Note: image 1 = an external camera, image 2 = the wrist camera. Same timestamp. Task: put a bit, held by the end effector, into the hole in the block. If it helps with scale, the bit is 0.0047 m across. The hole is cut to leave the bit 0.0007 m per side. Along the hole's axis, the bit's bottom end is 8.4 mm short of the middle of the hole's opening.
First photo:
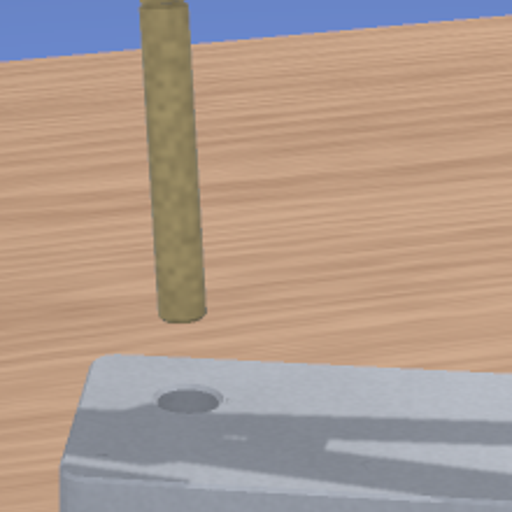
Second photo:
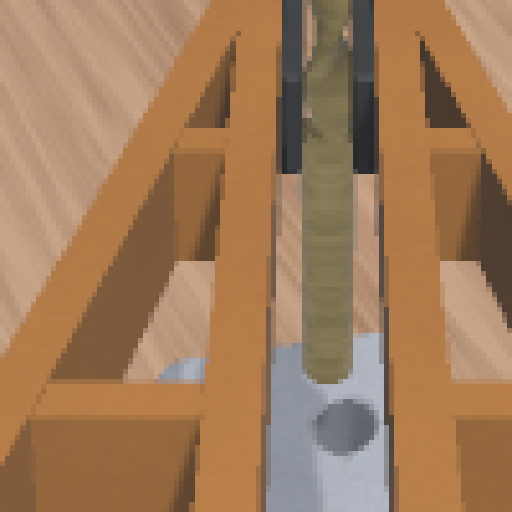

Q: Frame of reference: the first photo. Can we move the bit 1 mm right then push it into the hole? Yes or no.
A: No. Swing the bit's top 4° right and 9° towards the camera, pivoting on its bottom. Then make that move, and slide it straight in.
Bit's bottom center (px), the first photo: (182, 319)
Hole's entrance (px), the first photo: (187, 398)
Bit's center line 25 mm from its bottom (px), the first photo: (167, 61)
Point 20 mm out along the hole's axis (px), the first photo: (190, 205)
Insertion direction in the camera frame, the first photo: [0.01, 0.94, 0.35]
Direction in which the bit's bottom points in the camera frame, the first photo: [0.07, 0.98, 0.19]
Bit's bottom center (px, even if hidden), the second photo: (327, 368)
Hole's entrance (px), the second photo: (344, 424)
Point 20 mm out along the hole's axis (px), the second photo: (311, 298)
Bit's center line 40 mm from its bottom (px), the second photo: (328, 41)
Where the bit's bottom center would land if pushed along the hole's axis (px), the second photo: (341, 419)
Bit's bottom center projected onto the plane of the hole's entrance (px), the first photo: (181, 399)
